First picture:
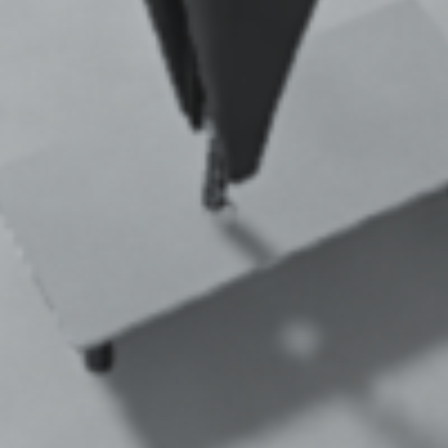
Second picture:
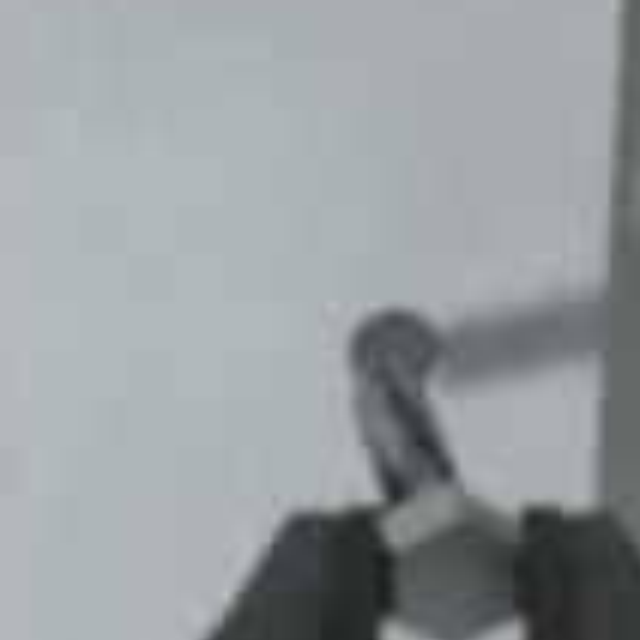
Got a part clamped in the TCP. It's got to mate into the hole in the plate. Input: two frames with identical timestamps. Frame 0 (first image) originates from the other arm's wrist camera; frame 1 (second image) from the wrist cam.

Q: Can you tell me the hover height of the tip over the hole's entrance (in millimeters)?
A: 3.2

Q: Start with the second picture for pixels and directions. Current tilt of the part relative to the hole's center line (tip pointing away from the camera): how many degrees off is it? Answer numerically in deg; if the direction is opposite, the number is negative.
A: 1

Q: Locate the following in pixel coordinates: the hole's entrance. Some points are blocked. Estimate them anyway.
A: x=395, y=355

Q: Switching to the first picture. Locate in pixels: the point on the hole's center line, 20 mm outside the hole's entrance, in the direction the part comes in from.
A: x=221, y=139

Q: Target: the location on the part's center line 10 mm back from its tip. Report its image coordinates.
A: x=217, y=172

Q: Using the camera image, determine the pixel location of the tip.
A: x=213, y=201

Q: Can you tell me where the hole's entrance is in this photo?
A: x=221, y=212

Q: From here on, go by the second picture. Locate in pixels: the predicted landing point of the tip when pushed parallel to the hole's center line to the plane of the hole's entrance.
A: x=387, y=374

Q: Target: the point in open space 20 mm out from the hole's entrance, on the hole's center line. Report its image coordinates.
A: x=388, y=471

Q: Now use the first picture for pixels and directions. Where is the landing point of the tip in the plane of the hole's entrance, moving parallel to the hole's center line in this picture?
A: x=213, y=212

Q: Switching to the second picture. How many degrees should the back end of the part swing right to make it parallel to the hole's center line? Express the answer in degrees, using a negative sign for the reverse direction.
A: -7

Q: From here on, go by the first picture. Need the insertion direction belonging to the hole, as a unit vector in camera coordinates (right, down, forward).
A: [-0.03, 0.56, 0.83]

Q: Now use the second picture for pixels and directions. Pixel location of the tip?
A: x=385, y=392

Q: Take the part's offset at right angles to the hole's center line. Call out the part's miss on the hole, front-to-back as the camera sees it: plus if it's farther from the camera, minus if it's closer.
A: +1.2 mm

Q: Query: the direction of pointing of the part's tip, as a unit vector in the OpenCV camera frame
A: [-0.13, -0.24, 0.96]

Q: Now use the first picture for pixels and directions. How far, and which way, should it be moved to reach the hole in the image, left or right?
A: 1.2 mm right

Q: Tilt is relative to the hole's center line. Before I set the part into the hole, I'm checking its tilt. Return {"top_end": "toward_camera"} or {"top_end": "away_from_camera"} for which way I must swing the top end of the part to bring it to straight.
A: {"top_end": "away_from_camera"}

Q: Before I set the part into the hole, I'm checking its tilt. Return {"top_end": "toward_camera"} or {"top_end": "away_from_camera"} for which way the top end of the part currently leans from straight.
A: {"top_end": "toward_camera"}
